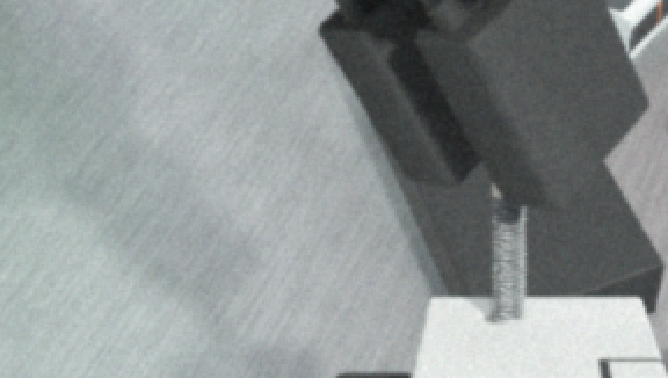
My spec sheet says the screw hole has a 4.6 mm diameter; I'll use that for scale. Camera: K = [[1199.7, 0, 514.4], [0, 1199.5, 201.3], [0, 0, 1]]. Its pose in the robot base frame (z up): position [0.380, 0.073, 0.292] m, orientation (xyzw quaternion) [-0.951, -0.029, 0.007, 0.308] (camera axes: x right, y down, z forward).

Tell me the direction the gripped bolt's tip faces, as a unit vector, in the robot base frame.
[0.04, -0.66, -0.75]

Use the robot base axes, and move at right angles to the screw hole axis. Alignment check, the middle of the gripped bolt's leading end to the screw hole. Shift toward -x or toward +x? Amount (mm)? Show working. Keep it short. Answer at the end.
Move to the right ≈ -1.4 mm, along [1.00, 0.07, 0.00]
Move away from the viewer ≈ 1.3 mm, along [-0.05, 0.75, -0.66]
x: -1.4 × 1.0 + 1.3 × -0.05 = -1.5 mm
Final answer: -x, 1.5 mm

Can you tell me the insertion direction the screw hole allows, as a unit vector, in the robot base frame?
[0.04, -0.66, -0.75]

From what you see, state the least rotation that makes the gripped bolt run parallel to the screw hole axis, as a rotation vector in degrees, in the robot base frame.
[0, 0, 0]

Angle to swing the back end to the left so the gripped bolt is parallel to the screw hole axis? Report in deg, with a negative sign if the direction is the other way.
0

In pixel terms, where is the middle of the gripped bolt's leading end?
(509, 318)

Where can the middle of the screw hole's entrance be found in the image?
(498, 316)

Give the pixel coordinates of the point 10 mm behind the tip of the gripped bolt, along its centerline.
(509, 238)

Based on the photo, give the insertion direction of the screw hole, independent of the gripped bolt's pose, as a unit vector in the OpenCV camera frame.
[0.00, 0.98, 0.22]

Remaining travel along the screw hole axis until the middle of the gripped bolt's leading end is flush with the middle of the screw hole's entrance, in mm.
0.1 mm

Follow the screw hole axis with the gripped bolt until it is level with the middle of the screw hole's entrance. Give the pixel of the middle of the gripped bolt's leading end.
(509, 319)
